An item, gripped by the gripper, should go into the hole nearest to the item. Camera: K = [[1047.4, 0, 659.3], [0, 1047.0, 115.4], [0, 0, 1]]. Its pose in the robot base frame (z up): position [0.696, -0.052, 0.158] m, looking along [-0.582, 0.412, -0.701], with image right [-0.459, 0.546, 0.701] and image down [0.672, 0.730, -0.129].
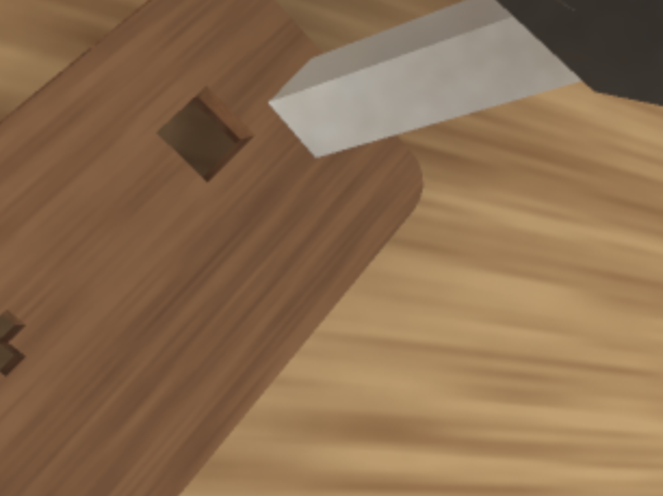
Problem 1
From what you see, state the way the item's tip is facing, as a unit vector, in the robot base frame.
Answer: [0.17, -0.06, -0.98]

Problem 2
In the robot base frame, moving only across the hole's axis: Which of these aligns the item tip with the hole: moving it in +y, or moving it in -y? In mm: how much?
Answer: -y, 0.2 mm

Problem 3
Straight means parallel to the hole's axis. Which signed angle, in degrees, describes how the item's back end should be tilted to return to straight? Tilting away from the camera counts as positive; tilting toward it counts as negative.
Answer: -10.4°

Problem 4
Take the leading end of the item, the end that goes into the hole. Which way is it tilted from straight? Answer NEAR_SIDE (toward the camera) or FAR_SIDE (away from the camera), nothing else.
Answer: NEAR_SIDE

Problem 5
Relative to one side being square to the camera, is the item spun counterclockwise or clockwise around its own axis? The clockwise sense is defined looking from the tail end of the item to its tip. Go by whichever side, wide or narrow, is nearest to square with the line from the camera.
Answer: counterclockwise

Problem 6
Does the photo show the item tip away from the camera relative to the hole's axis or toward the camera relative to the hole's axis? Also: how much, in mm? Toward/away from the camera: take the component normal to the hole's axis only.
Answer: toward, 0.5 mm

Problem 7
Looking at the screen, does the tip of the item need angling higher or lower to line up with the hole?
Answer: Higher

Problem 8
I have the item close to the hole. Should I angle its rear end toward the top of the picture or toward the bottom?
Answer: Bottom

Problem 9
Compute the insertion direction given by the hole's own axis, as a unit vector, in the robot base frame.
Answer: [0.00, 0.00, -1.00]
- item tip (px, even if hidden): (310, 108)
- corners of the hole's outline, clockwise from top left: (155, 132), (206, 85), (255, 135), (207, 182)
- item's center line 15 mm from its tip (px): (408, 75)
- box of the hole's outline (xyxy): [155, 85, 255, 182]
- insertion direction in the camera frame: [-0.70, 0.13, 0.70]
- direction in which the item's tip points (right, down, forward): [-0.80, 0.20, 0.56]
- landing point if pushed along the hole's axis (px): (204, 138)
